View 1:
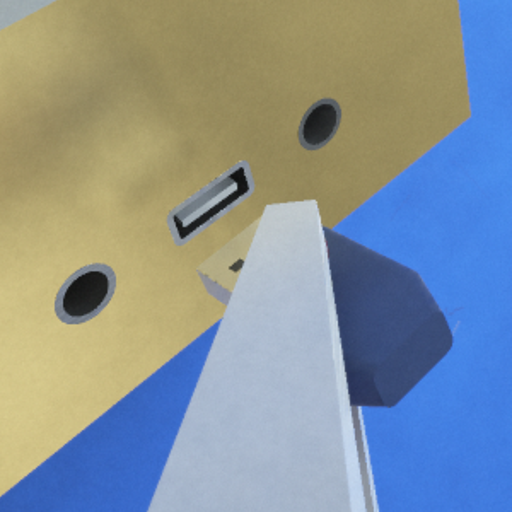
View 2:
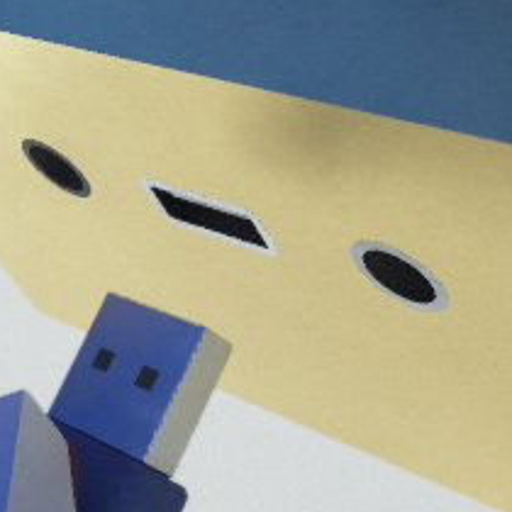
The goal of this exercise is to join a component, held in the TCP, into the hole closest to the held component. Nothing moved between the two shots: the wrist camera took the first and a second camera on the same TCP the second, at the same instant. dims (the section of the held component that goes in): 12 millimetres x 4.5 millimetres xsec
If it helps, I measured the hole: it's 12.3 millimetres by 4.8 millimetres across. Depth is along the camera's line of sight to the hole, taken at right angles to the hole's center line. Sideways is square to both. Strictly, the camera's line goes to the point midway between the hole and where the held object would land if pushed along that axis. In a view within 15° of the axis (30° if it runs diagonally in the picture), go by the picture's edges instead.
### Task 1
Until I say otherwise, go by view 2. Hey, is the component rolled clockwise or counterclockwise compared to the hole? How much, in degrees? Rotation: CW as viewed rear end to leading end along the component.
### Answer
2° counterclockwise
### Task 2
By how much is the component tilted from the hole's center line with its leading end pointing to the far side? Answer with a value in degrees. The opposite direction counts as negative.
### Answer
-10
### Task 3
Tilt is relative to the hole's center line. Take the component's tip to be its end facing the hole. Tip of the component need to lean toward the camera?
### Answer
No
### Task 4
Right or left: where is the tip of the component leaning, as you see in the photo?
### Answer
left
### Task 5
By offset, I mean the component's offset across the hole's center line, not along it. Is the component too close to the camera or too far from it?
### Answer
Too close
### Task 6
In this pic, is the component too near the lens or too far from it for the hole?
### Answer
Too near
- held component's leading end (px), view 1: (237,251)
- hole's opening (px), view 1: (212,202)
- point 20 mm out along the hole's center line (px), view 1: (303,273)
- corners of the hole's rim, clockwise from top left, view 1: (172,215), (242,165), (249,189), (180,240)
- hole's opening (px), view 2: (207,216)
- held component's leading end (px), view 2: (170,317)
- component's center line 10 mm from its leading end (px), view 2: (117,425)
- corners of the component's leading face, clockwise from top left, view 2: (107,289), (206,326), (236,346), (137,309)
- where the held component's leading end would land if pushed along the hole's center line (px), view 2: (236,225)
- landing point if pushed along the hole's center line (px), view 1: (192,215)
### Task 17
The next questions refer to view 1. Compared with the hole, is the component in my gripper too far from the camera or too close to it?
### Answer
It's too close to the camera.
